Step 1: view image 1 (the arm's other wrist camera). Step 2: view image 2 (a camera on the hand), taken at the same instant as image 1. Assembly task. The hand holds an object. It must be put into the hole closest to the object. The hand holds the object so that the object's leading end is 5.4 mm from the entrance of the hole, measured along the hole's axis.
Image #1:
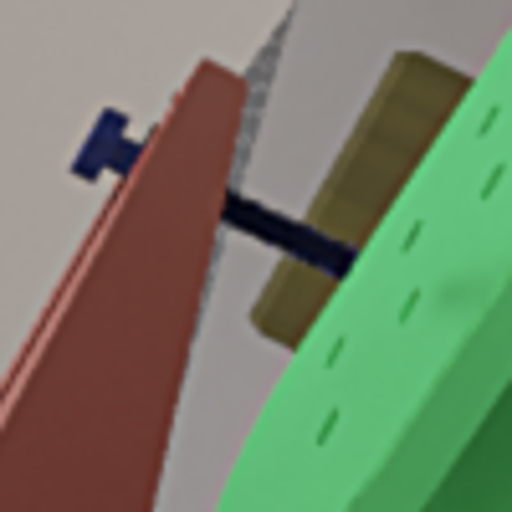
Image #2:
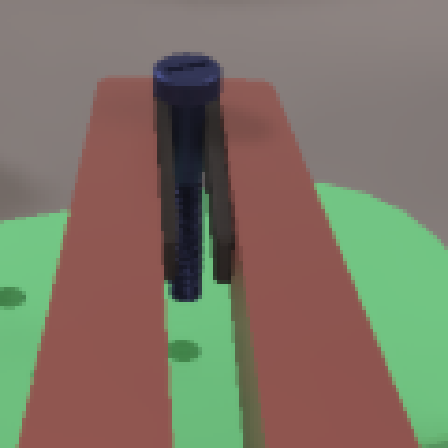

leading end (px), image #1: (351, 266)
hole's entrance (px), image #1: (409, 305)
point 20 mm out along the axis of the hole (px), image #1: (179, 189)
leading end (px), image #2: (185, 294)
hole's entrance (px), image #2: (182, 350)
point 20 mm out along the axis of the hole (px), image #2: (192, 156)
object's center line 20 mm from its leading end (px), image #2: (187, 91)
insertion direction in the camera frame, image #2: [-0.01, 0.88, 0.47]
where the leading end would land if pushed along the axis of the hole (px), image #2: (182, 345)
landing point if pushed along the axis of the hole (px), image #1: (412, 297)

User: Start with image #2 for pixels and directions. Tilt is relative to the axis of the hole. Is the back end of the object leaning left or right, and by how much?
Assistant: Left, 2°

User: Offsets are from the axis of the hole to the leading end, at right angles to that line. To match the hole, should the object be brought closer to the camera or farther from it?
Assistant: Closer

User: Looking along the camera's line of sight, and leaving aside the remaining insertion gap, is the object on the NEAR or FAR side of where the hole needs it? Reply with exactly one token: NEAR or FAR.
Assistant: FAR

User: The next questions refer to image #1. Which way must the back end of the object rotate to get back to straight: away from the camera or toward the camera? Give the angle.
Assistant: Toward the camera, 2°

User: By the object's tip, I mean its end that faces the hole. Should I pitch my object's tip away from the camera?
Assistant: Yes.

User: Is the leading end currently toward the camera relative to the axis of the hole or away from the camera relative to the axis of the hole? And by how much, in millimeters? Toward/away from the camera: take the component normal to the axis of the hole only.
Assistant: away, 0.6 mm
